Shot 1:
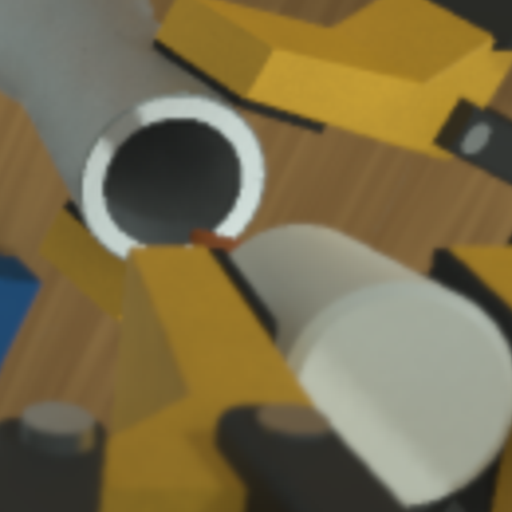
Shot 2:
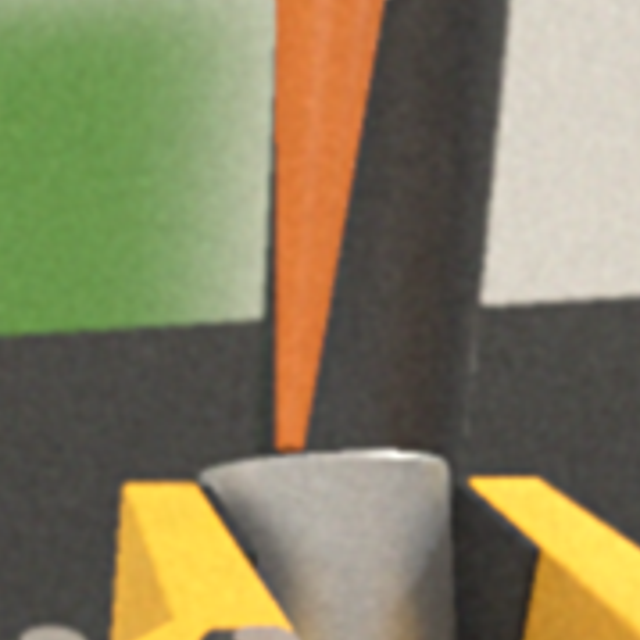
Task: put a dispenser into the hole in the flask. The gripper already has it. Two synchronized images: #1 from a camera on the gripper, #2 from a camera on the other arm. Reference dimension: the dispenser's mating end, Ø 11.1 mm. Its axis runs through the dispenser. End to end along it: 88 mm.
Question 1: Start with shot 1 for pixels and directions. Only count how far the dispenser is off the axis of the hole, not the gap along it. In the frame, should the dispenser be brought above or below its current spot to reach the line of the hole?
Above
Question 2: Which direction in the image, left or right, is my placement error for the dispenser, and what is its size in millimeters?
Right, 3.5 mm
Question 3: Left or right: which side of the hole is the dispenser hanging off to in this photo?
right
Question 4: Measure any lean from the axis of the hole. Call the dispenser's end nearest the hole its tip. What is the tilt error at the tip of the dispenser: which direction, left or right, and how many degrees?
Right, 5°
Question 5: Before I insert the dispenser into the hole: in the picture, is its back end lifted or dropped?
Lifted
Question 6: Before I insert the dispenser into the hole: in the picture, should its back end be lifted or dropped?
Dropped
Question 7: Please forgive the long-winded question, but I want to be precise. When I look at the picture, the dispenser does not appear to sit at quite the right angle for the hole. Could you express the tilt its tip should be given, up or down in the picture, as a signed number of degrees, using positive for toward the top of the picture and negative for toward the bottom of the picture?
+14°
